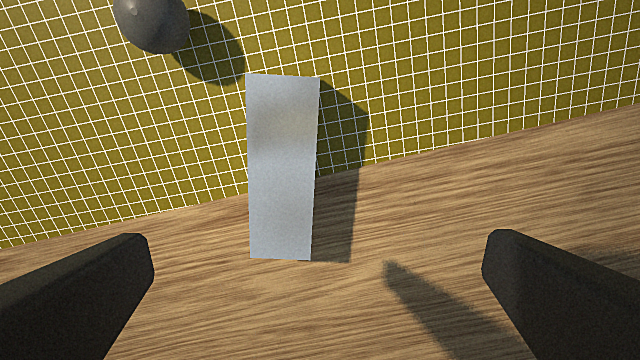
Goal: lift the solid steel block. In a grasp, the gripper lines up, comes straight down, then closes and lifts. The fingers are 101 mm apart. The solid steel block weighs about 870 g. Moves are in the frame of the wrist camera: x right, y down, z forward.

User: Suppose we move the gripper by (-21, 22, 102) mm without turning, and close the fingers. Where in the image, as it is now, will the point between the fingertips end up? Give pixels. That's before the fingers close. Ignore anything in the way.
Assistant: (286, 248)

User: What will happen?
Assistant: It swings in the fingers, since they grip too far from its center of mass.
